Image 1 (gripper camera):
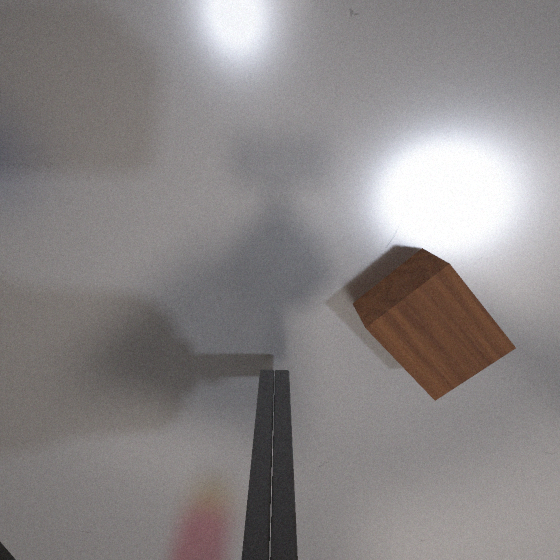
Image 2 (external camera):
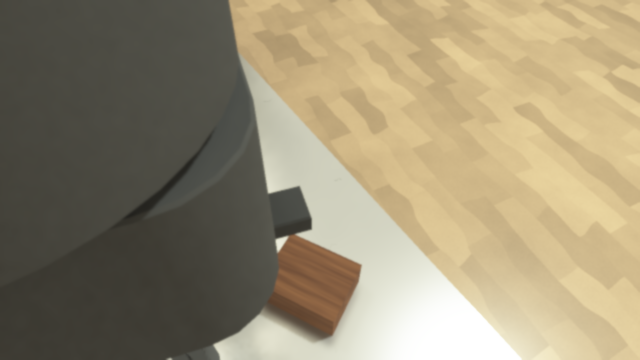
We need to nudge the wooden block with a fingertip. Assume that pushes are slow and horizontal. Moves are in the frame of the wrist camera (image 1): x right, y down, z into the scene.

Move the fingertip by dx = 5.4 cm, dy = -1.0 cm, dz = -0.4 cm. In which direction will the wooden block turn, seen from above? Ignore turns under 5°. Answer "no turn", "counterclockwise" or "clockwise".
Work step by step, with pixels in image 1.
The push goes from (274, 380) to (422, 355).
In image 1, it goes mostly right.
The center of mass is at (428, 324).
The push's line passes below the center of mass.
Pushing right, below the center of mass, turns it counterclockwise.
Answer: counterclockwise
